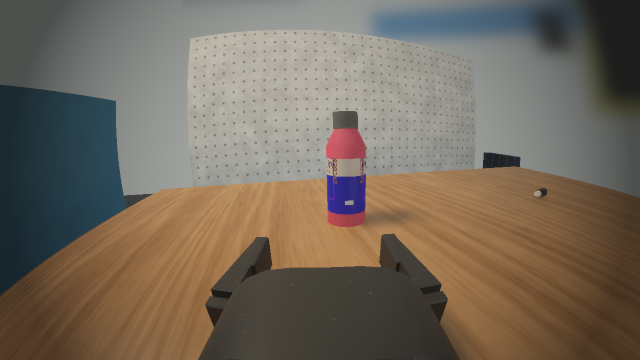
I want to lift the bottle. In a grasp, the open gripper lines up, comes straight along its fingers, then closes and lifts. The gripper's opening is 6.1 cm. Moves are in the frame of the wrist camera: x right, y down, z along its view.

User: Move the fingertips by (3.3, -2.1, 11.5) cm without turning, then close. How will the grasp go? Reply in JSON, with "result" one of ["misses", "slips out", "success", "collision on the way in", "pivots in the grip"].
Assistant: {"result": "misses"}

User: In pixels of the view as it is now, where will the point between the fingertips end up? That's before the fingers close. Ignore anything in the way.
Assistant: (354, 197)

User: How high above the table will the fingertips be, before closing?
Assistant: 3.6 cm
